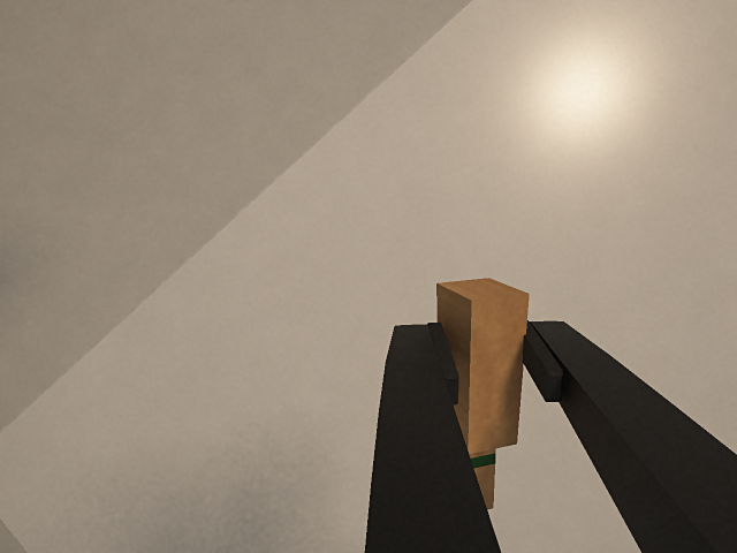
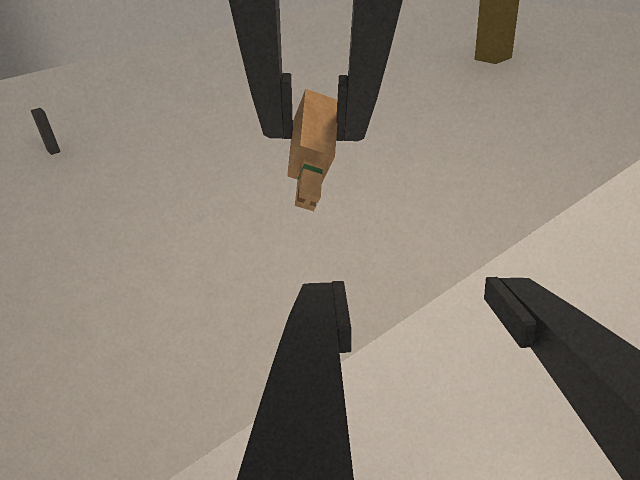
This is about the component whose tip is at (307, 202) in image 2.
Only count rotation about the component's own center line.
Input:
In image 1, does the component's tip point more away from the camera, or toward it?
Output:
away
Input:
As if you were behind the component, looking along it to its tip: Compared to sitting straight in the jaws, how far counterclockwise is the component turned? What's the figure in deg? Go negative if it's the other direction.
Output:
19
